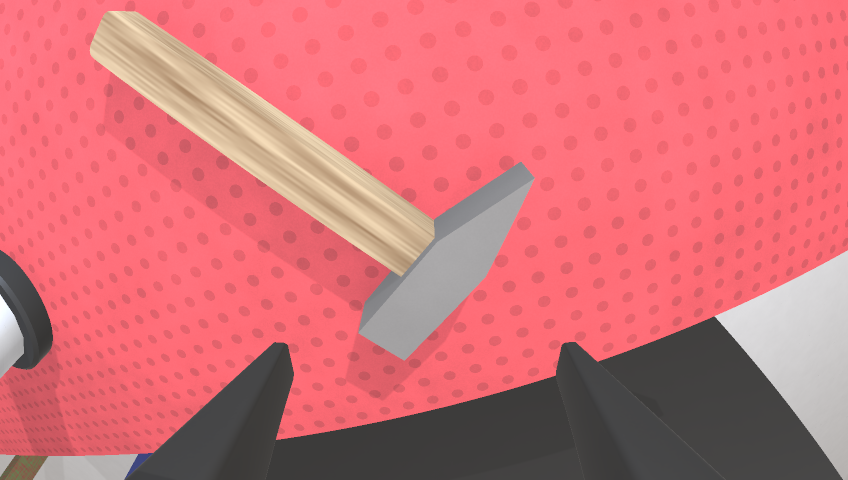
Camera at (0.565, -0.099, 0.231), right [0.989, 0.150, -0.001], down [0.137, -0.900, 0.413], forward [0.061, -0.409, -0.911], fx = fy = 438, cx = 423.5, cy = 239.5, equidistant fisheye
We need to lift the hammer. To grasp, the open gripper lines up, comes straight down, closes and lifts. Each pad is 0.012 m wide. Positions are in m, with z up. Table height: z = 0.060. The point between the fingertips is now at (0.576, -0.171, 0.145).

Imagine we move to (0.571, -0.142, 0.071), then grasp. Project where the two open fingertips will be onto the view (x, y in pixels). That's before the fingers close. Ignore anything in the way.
(332, 169) and (515, 169)

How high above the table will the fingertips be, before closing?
0.011 m

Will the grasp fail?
Yes

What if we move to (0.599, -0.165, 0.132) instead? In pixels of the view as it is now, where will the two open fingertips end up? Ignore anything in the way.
(385, 324) and (624, 318)

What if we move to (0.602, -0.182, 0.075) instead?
(398, 278) and (565, 276)

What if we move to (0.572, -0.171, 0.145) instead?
(278, 356) and (547, 358)

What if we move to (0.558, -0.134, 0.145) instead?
(217, 219) and (531, 218)

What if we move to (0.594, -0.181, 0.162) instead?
(348, 443) and (623, 431)

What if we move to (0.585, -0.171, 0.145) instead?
(327, 365) and (591, 360)

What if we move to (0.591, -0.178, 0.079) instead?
(372, 270) and (546, 270)

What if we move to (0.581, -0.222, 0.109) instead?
(328, 398) and (506, 399)
